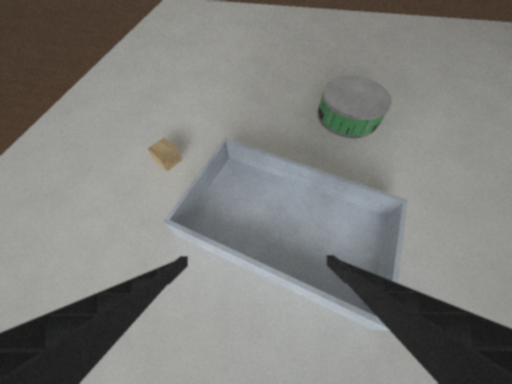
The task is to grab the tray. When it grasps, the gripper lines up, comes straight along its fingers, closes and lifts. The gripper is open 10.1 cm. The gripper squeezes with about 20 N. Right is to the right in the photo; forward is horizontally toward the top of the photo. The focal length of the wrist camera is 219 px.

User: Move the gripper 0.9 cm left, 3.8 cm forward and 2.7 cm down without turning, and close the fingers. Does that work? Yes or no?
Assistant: No

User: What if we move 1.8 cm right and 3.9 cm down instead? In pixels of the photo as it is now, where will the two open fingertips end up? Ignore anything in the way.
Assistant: (220, 272) and (334, 271)

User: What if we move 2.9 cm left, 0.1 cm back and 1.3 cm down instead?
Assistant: (154, 266) and (284, 266)

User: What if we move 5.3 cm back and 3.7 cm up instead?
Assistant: (147, 357) and (367, 356)

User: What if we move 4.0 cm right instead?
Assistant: (242, 261) and (381, 260)

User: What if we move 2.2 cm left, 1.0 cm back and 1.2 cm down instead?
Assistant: (161, 278) and (295, 278)

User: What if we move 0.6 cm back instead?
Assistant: (186, 270) and (327, 269)

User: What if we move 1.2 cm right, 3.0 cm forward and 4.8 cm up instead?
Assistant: (193, 191) and (358, 190)
